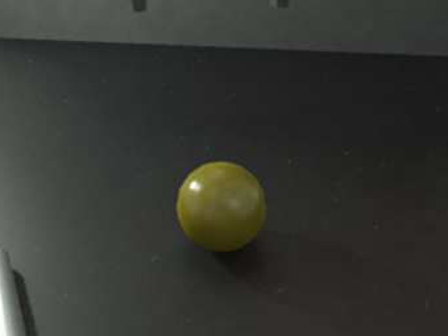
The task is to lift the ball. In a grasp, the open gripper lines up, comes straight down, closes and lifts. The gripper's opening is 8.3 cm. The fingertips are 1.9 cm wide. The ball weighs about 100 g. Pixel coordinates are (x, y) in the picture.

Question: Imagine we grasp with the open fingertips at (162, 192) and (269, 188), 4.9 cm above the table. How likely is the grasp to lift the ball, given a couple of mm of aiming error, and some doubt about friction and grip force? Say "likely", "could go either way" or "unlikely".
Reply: could go either way
